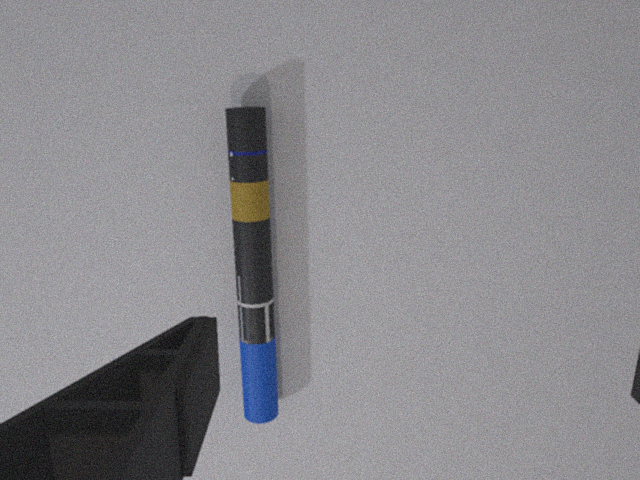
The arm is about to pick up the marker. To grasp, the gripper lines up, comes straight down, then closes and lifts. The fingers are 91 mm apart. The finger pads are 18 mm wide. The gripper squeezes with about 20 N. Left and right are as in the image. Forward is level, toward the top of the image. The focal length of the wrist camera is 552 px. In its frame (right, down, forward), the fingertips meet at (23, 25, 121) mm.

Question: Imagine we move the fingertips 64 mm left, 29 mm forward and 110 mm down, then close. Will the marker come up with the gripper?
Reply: No

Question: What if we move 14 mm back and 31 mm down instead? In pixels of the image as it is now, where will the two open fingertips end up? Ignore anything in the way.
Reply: (242, 343) and (567, 347)

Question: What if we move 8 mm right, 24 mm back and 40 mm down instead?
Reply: (274, 359) and (577, 362)
